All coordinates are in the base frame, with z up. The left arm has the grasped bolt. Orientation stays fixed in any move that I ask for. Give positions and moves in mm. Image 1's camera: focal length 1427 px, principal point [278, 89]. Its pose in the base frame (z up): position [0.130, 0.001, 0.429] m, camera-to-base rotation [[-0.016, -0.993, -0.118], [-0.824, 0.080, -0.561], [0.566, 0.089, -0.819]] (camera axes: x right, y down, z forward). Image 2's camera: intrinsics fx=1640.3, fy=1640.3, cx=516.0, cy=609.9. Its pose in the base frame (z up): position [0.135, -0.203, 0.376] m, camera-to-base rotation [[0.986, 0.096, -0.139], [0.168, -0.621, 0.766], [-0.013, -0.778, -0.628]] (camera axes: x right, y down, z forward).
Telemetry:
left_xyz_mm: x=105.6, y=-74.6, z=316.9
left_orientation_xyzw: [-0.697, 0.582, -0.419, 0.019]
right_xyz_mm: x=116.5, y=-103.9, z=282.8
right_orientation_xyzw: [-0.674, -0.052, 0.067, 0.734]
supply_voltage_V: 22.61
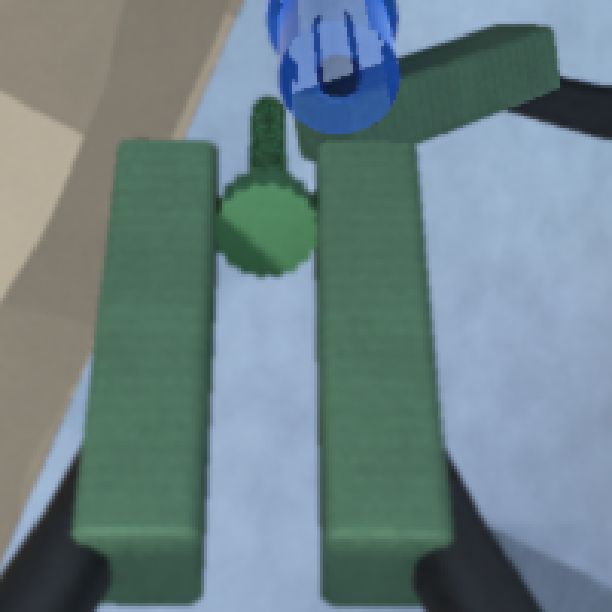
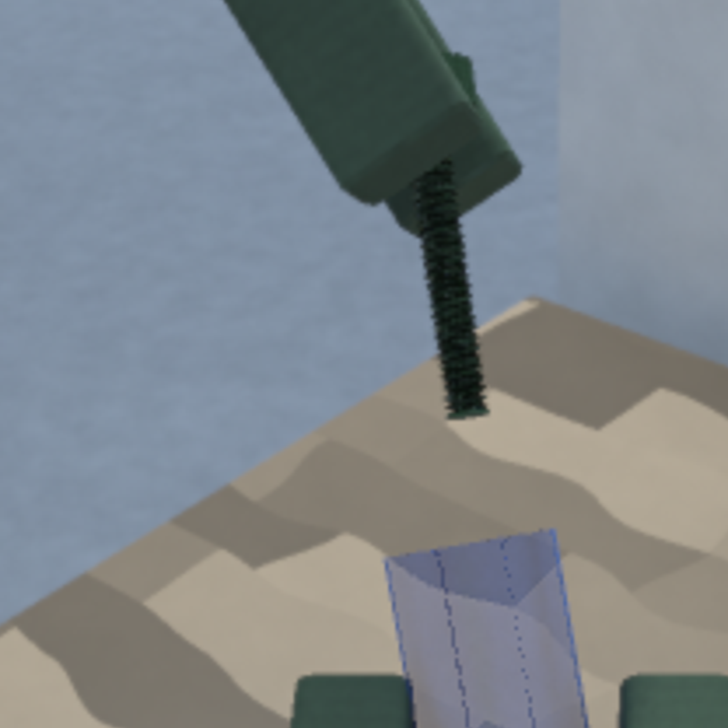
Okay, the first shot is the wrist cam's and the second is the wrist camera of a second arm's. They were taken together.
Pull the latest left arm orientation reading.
[-0.697, 0.582, -0.419, 0.019]
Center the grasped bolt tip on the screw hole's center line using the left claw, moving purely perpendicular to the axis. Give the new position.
x=105.3, y=-81.4, z=321.5
